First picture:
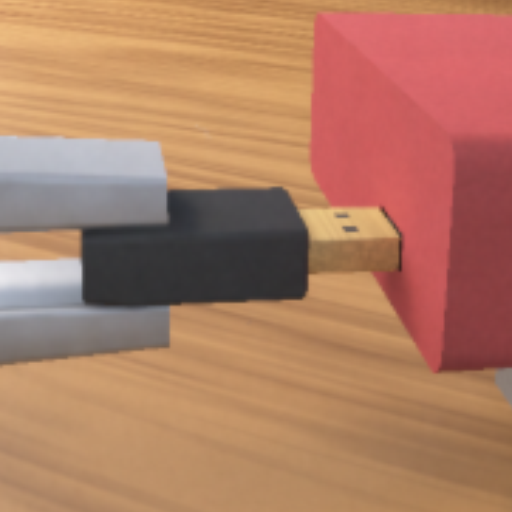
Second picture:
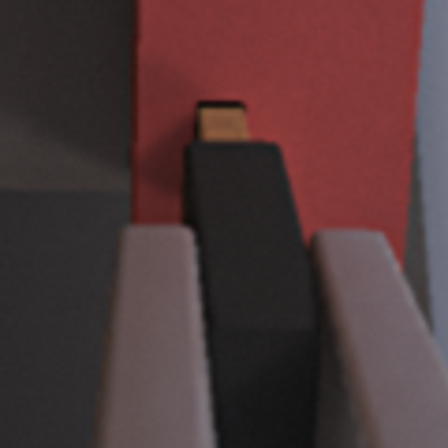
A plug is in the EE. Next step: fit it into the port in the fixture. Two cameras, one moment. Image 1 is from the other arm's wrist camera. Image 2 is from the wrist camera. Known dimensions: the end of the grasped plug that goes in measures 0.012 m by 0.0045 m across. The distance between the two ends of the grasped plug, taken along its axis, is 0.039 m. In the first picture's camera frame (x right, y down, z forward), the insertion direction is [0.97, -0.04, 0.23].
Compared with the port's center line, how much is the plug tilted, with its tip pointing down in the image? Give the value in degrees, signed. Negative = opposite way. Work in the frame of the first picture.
0
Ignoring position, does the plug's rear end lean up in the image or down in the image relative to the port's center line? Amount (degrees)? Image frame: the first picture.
0°
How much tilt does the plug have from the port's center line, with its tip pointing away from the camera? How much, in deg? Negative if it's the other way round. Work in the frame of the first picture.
1
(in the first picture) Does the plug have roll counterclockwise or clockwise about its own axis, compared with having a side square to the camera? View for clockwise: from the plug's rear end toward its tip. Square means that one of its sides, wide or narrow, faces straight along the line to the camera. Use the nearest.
clockwise
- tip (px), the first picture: (389, 238)
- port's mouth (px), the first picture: (390, 237)
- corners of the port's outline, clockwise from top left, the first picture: (380, 203), (403, 234), (401, 273), (378, 239)
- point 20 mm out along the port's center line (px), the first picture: (234, 243)
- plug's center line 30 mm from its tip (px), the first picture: (152, 246)
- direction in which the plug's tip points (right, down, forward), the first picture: [0.97, -0.04, 0.24]
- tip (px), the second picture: (218, 159)
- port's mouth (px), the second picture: (218, 156)
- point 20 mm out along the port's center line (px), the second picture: (235, 268)
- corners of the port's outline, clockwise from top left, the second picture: (195, 100), (245, 101), (241, 210), (192, 209)
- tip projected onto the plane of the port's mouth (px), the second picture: (218, 158)
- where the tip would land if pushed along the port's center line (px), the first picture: (390, 237)
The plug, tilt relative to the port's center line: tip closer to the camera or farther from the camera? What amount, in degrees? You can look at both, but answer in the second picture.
closer, 1°
